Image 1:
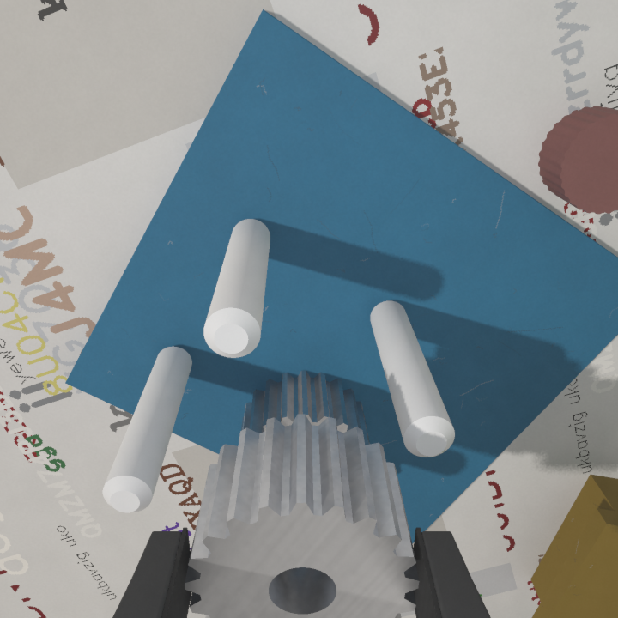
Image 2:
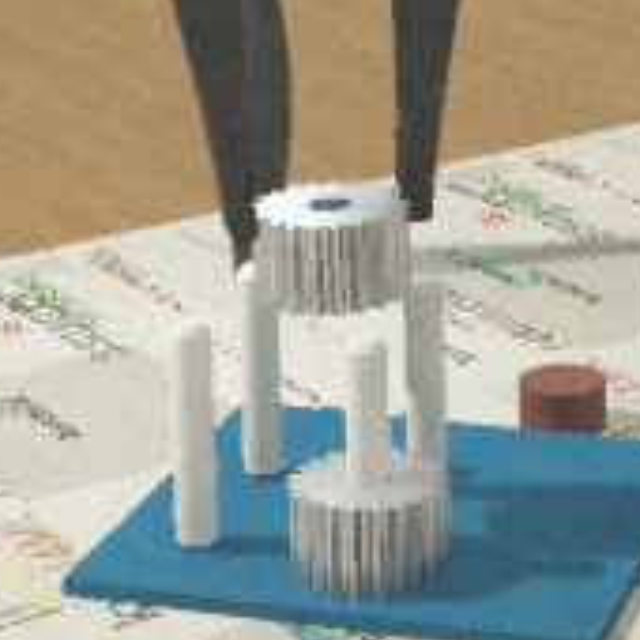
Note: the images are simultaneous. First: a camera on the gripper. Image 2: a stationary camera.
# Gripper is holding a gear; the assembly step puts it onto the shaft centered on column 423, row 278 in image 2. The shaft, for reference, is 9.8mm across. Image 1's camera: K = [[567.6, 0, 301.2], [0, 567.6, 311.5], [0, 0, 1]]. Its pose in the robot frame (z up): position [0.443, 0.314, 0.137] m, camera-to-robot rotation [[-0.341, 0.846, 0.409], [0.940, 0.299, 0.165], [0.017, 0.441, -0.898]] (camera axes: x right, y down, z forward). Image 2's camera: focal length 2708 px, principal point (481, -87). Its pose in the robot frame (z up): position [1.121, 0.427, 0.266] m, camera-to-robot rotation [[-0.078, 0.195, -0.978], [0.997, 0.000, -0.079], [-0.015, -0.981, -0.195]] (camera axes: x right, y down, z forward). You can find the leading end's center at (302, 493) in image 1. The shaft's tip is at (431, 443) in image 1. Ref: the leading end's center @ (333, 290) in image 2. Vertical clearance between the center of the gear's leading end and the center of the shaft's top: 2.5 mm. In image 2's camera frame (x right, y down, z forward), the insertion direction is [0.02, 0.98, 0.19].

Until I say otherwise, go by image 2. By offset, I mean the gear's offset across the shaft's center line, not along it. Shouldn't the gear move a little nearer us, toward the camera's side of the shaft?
No
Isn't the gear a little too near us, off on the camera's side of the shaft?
Yes
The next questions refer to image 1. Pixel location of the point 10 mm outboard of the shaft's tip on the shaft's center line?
(444, 481)
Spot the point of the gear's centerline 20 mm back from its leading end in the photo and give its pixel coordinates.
(302, 584)
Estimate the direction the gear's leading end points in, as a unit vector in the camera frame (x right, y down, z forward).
[0.00, -0.43, 0.90]
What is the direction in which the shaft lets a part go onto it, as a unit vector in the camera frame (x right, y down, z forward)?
[-0.02, -0.44, 0.90]
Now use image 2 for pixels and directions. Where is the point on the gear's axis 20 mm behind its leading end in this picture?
(329, 209)
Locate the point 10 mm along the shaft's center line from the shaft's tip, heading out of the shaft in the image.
(422, 238)
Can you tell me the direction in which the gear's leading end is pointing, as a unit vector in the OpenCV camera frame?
[0.03, 0.98, 0.19]
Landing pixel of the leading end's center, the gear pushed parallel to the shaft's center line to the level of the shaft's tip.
(333, 301)
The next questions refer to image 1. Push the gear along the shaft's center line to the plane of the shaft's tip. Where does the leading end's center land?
(302, 484)
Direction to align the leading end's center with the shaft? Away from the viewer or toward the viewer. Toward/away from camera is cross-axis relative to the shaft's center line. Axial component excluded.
Toward
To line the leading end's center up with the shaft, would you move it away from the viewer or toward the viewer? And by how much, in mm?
Toward, 5.0 mm
